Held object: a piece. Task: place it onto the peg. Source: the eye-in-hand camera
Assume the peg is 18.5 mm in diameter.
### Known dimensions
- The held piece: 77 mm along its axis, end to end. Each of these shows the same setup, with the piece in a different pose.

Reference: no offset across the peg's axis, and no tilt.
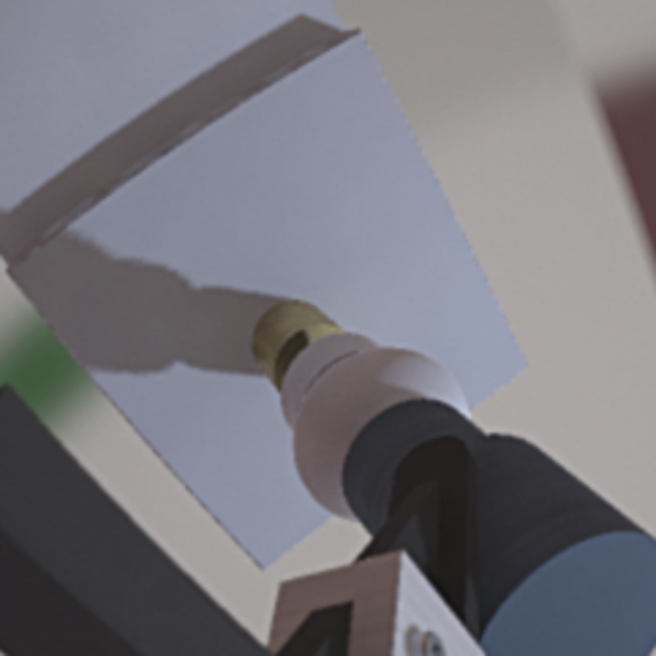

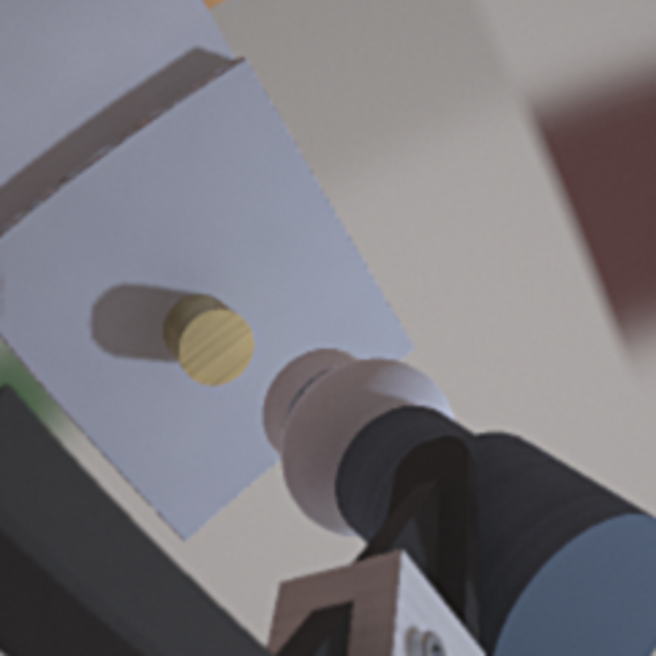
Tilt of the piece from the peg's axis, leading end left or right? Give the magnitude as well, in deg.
0 deg
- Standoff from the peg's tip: 45.9 mm

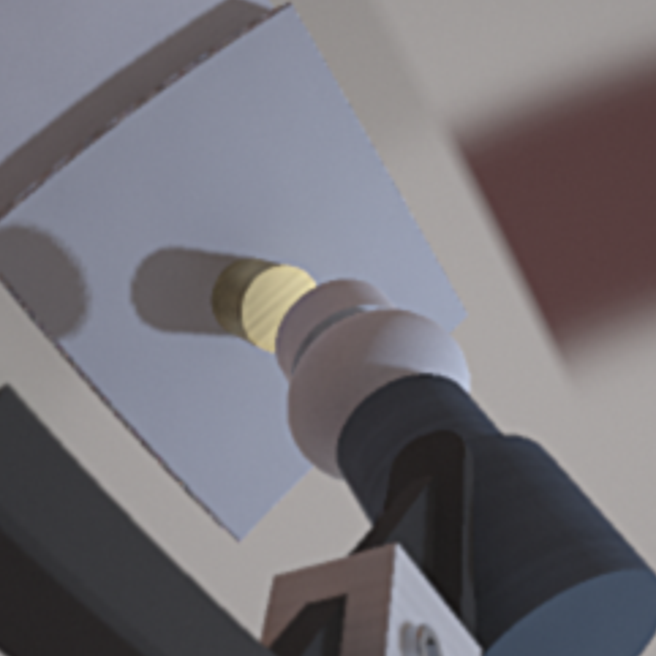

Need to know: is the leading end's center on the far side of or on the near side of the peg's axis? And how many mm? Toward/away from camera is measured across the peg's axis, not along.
Near side, 1.2 mm

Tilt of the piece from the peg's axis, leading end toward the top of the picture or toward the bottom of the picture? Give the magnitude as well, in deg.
Up, 20 deg
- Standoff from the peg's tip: 25.7 mm
